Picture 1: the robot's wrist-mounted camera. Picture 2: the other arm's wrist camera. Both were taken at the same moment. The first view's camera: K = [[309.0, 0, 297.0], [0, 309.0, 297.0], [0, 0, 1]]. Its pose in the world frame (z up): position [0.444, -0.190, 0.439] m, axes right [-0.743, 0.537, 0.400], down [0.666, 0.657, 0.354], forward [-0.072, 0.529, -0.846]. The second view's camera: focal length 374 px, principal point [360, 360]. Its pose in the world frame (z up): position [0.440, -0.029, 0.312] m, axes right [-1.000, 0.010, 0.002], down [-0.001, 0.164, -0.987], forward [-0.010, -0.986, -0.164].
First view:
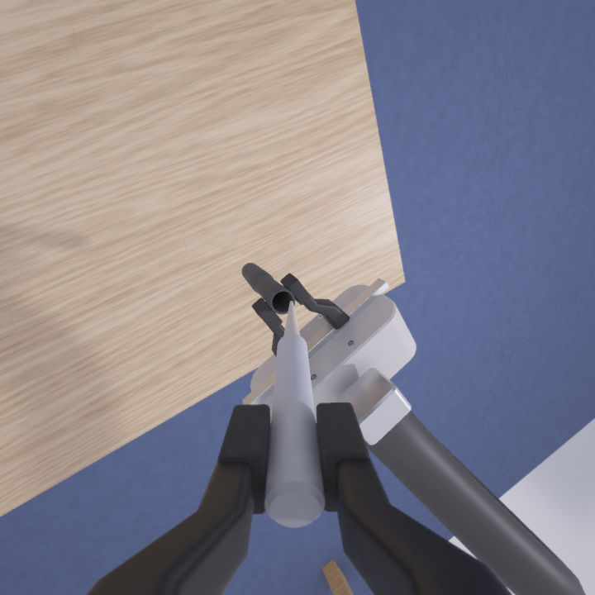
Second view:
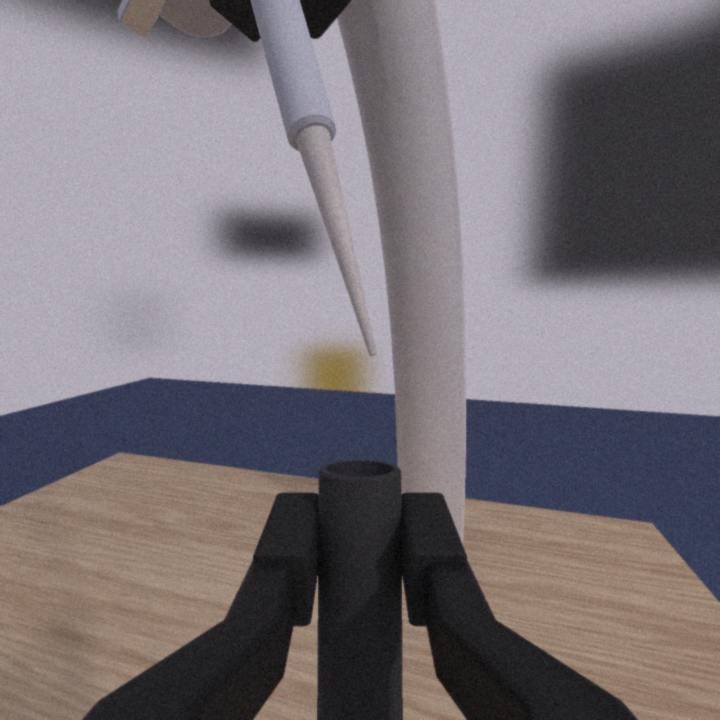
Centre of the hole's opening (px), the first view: [282, 302]
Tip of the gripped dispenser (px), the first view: [291, 302]
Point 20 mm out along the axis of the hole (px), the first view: [291, 309]
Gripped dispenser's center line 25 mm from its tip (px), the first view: [291, 320]
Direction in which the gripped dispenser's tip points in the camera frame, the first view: [-0.02, -0.31, 0.95]
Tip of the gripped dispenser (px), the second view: [373, 355]
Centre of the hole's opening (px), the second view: [360, 468]
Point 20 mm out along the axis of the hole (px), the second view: [360, 362]
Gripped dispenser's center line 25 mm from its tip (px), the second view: [341, 242]
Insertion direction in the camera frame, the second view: [0.00, 1.00, -0.06]
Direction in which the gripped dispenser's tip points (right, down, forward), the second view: [0.26, 0.96, -0.13]
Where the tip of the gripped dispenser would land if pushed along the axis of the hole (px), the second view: [373, 463]
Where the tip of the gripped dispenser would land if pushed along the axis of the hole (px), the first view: [282, 294]
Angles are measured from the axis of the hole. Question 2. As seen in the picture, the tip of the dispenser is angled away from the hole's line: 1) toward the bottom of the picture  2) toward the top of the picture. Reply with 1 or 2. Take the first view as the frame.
2
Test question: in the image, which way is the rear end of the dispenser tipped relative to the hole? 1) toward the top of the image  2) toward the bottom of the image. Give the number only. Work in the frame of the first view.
2
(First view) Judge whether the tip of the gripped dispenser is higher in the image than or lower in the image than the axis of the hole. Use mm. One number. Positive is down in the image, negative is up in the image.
-4.7
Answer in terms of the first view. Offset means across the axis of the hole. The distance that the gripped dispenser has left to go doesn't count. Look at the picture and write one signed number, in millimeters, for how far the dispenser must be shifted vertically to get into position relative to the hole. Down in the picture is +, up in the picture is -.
+4.7 mm
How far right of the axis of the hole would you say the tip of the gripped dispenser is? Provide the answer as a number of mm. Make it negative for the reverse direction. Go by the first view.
-0.4
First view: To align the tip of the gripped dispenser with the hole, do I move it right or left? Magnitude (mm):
0.4 mm right
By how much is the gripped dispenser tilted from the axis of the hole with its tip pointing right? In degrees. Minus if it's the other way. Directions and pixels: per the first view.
14.2
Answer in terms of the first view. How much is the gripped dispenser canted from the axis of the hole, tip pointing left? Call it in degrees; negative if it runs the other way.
-14.2
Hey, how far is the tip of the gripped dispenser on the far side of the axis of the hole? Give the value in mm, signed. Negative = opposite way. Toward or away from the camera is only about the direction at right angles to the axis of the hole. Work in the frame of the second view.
4.0
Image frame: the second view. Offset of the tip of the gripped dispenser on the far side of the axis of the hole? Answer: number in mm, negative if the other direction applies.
4.0
